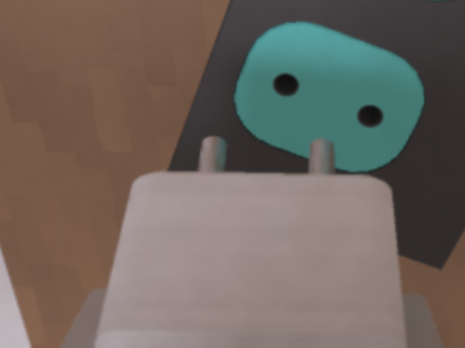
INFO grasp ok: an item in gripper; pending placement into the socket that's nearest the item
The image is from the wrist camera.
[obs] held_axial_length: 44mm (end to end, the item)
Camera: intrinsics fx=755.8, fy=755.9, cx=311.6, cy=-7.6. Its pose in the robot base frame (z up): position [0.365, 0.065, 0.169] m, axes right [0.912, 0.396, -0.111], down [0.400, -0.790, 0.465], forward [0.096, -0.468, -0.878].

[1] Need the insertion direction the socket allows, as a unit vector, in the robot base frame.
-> [0.01, -0.11, -0.99]
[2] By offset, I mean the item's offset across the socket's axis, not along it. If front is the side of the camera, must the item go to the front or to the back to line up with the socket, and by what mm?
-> To the back, 3.9 mm.
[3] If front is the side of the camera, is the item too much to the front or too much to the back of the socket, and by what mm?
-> Too much to the front, 3.9 mm.
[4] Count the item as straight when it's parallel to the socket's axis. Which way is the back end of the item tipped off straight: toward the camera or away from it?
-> The back end is tipped away from the camera.
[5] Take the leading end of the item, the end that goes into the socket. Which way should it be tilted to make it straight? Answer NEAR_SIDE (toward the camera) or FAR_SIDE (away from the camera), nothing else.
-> FAR_SIDE
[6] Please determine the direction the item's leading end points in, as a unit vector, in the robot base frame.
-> [-0.16, 0.11, -0.98]
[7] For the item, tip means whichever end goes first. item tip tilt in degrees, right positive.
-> -6.0
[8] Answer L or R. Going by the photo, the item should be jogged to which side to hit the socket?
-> R
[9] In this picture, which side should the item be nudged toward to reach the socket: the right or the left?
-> It should be nudged toward the right.
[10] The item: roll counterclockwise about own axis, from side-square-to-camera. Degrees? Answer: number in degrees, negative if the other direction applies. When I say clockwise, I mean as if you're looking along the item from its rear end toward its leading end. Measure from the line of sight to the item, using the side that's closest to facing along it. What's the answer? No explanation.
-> 3.0
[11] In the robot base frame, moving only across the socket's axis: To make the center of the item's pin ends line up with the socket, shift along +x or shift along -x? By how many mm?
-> +x, 10.7 mm
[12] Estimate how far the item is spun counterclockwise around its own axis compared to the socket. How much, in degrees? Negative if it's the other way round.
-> 18.8
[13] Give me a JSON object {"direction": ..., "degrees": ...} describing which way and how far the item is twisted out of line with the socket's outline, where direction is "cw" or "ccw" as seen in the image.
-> {"direction": "ccw", "degrees": 18.8}
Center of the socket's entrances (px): x=328, y=100
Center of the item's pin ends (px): x=268, y=143
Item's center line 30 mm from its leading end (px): x=258, y=301
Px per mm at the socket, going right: 4.8
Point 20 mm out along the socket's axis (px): x=322, y=154
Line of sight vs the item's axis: 49.0°
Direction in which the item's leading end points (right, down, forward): [0.00, -0.61, 0.79]
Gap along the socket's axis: 25.1 mm
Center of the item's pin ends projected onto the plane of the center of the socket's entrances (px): x=283, y=76
